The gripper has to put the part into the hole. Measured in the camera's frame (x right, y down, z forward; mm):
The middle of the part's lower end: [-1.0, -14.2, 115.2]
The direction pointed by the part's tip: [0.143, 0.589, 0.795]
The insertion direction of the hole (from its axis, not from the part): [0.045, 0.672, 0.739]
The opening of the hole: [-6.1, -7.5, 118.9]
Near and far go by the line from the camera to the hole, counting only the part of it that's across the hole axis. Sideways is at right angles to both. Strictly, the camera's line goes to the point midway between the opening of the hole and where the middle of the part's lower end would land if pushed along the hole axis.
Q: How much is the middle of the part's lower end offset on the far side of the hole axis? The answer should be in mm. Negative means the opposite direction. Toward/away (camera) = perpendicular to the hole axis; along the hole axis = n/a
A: 2
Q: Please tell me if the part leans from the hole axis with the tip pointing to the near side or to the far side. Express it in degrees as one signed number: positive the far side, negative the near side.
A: 5
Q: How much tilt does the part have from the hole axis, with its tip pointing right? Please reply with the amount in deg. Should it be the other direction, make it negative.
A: 6
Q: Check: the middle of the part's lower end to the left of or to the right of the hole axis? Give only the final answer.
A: Right
